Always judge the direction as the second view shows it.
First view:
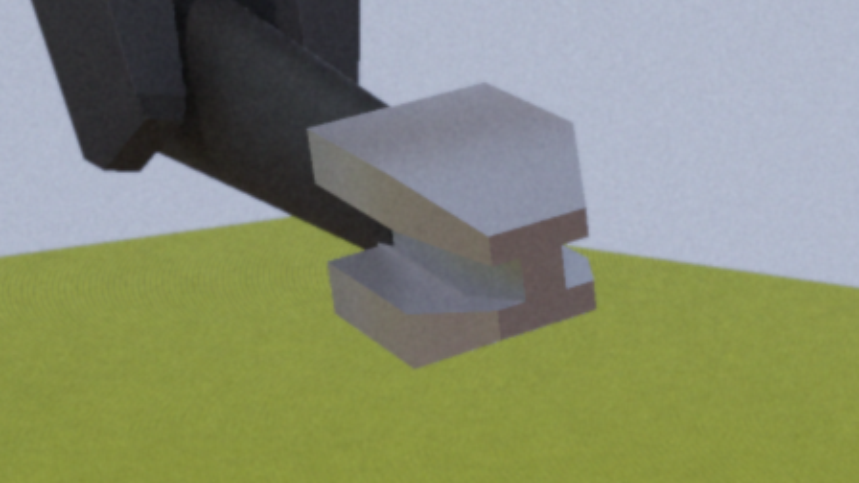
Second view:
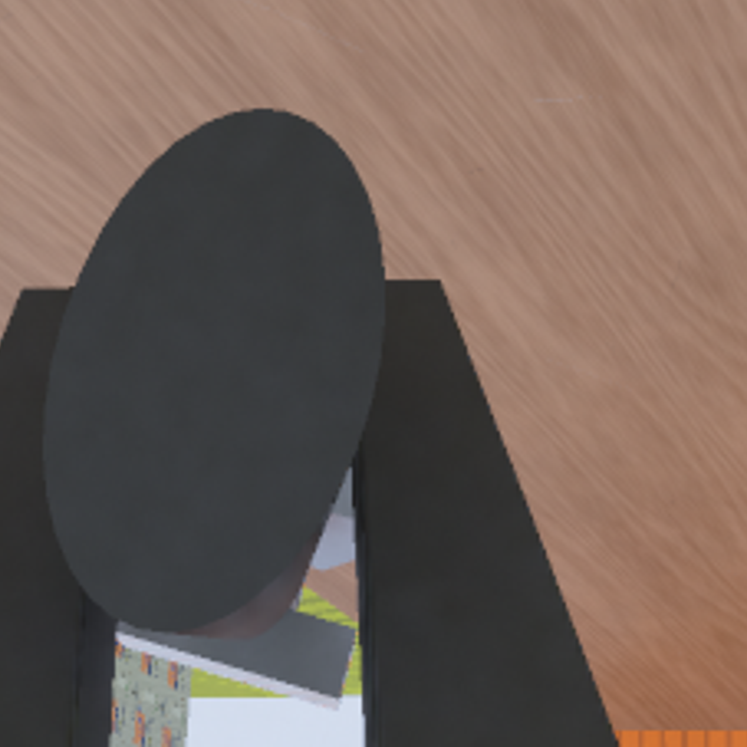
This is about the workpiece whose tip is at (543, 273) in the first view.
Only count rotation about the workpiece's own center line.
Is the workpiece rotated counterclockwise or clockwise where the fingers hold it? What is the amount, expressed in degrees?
Clockwise, 17 degrees

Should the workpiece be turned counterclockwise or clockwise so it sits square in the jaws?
Counterclockwise
